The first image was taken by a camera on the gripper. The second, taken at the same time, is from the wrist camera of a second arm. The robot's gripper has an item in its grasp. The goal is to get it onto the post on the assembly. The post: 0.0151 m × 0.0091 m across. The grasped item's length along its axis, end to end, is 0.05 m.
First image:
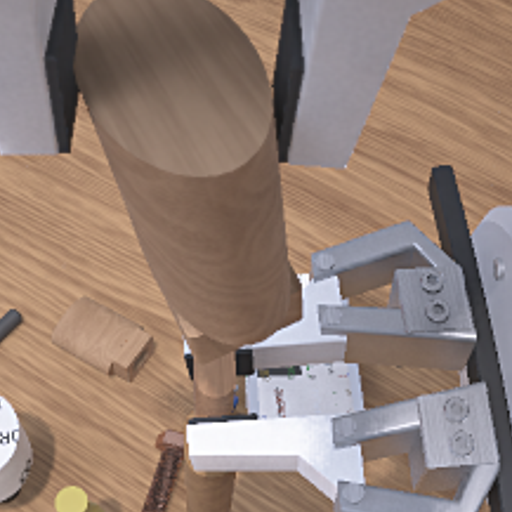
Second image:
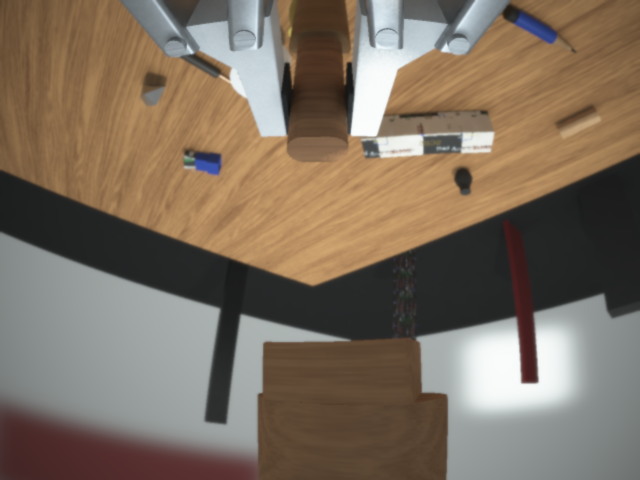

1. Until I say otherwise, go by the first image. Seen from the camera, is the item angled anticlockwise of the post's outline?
Yes
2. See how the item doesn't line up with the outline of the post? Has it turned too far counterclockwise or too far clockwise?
counterclockwise
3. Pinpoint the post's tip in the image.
(214, 365)
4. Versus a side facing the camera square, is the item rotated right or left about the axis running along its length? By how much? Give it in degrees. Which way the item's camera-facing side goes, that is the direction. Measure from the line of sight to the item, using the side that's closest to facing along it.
Right, 12.4°
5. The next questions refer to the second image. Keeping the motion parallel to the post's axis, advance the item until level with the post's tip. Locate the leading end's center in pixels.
(341, 150)
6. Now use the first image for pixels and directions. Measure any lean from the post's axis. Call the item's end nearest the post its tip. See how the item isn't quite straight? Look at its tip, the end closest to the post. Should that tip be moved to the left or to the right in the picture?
Left
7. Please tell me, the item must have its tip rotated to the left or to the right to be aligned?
To the left.
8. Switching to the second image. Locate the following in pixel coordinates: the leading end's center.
(347, 343)
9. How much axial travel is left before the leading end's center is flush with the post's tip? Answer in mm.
45.7 mm
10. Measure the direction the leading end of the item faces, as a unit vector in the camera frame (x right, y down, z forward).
[0.00, -0.95, 0.32]
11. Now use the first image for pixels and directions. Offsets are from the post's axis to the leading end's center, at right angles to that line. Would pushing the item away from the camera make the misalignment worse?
No
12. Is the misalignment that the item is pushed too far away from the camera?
No
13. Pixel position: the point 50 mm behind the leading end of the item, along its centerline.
(167, 68)
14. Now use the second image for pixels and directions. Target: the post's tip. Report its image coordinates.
(317, 149)
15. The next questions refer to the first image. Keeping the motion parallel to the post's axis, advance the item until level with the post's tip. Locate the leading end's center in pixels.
(215, 390)
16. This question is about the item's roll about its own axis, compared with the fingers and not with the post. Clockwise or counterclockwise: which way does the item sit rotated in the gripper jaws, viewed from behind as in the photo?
Counterclockwise
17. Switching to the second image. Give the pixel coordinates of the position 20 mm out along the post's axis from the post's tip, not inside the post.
(316, 220)
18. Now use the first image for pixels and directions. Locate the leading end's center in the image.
(220, 282)
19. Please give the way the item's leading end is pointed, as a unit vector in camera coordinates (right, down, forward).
[0.17, 0.35, 0.92]
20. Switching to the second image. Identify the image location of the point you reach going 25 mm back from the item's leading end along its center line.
(347, 475)
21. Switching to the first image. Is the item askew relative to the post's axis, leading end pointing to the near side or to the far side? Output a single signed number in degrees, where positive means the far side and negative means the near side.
+1.0
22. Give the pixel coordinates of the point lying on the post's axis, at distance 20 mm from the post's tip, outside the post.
(216, 323)
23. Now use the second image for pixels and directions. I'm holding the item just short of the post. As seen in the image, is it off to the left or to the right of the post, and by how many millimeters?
To the right, 5.9 mm
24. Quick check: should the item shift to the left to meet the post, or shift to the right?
It should shift to the left.
